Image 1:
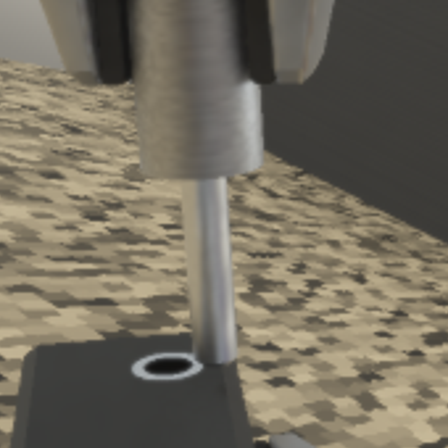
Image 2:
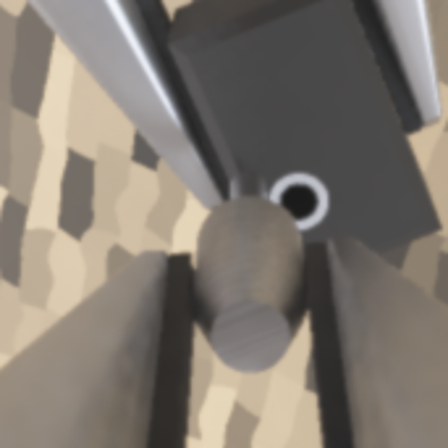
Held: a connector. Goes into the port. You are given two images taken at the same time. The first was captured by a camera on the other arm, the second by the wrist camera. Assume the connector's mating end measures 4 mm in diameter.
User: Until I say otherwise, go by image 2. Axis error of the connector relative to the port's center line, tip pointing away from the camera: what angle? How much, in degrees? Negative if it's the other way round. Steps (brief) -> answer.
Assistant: If it were straight, the connector would be seen about 20° from end-on
It's seen about 20° from end-on
Its tail end leans 20 - 20 = 0°
Answer: 0

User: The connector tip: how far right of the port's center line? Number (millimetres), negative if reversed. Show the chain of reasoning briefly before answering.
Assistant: Tip at [248, 185], port at [298, 201]
Gap along the axis ≈ 1.9 mm
Pushed straight in, it lands at [248, 179]
Its miss has a component of 49.1 px left
Scale that way ≈ 8.85 px/mm
Offset = 49.1 / 8.85 = 5.5 mm
Answer: -5.5

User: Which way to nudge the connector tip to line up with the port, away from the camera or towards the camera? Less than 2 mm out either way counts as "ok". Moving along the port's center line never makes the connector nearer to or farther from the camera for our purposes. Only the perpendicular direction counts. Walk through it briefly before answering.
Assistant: Image 2: tip at [248, 185], port at [298, 201]
Image 1: tip at [216, 361], port at [168, 366]
Let g be the gap along the axis, d the offset away from image 2's camera, and s the offset to the right in image 2
s ≈ -5.6 mm
In image 2 it looks -2.4 mm out along the axis: 0.35 g + 0.94 d + 0.04 s = -2.4
In image 1 it looks 0.1 mm out along the axis: 0.93 g + 0.35 d + 0.12 s = 0.1
Solving: g = 2.0 mm, d = -3.1 mm
Answer: away

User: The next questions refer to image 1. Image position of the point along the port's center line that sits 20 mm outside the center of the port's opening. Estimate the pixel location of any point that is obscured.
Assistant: [151, 154]

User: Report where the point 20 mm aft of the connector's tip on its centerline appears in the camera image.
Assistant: [200, 141]

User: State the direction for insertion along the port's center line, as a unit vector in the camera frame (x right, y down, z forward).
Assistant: [0.06, 0.94, 0.32]

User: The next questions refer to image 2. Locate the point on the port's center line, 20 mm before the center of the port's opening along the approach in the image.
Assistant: [306, 270]

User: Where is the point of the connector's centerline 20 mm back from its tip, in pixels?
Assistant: [249, 253]

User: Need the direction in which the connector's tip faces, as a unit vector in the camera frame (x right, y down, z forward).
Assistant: [-0.07, -0.29, 0.95]

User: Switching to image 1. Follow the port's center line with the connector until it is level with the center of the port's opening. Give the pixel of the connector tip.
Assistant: [217, 381]

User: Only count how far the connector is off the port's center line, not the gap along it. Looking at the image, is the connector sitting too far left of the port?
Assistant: No

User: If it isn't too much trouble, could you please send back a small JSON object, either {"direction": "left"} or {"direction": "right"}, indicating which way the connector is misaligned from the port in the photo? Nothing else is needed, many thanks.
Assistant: {"direction": "right"}
